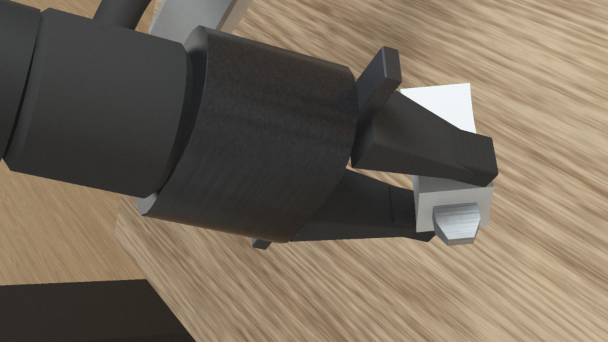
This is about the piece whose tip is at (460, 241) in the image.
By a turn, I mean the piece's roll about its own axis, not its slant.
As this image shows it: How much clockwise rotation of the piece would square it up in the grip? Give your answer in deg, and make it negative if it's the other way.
+27.1

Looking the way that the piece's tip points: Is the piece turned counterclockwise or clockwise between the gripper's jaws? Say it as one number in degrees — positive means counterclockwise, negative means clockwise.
-27.1

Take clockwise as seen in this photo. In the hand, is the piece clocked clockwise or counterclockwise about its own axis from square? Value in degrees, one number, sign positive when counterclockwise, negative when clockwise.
+27.1
